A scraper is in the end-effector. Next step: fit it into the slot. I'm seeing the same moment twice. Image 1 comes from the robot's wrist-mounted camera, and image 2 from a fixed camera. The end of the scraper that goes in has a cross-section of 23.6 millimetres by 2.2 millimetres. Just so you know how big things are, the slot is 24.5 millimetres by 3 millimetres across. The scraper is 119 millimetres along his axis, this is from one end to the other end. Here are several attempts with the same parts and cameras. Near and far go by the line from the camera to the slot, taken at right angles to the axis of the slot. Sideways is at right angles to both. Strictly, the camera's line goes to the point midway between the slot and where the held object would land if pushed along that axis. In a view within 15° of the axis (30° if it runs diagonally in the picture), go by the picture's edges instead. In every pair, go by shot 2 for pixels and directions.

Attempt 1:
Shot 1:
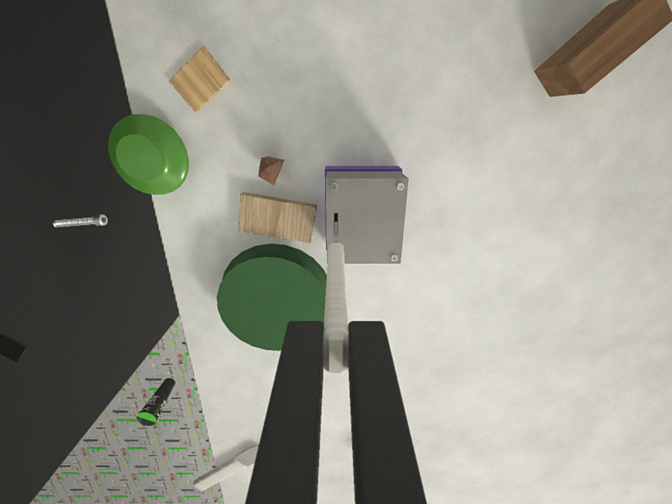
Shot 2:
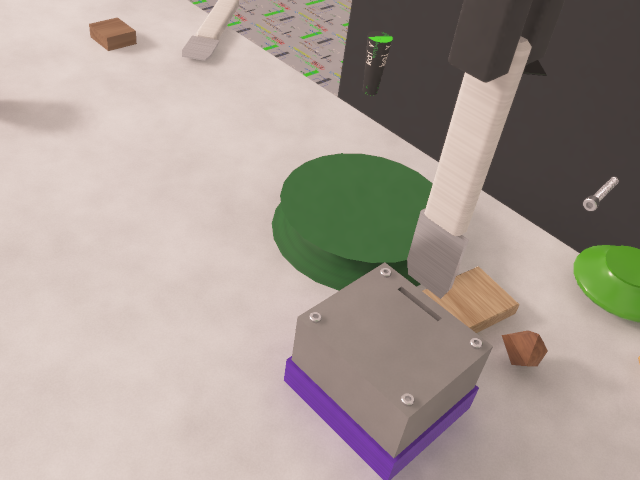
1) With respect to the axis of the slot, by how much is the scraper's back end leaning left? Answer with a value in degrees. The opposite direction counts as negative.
0.0

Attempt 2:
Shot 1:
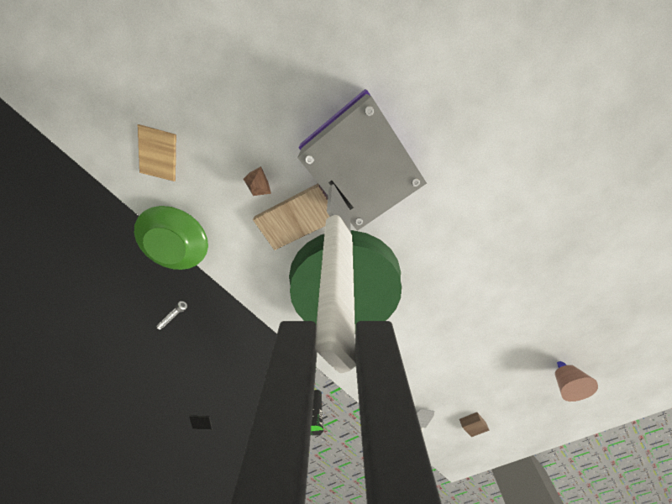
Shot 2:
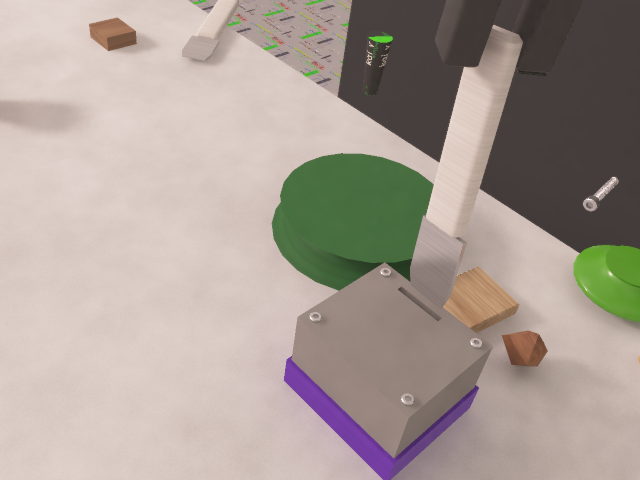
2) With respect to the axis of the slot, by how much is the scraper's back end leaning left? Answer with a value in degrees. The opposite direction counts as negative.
2.0

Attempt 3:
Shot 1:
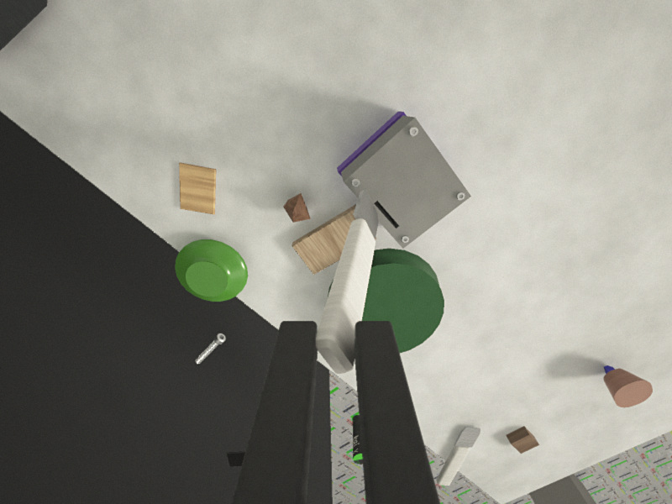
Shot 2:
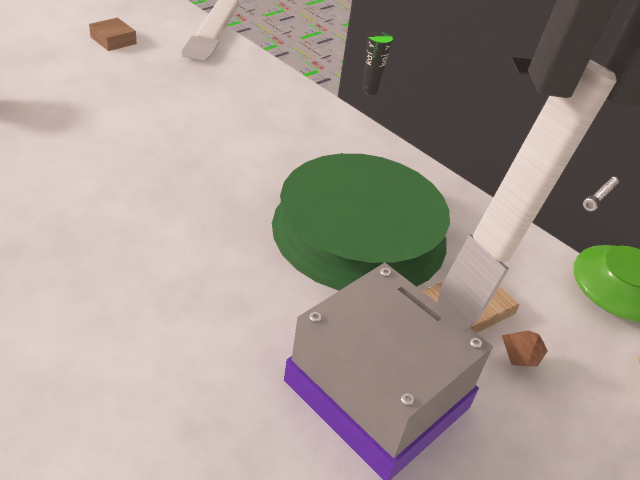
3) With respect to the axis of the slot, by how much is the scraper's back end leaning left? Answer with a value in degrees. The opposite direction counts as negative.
-8.5
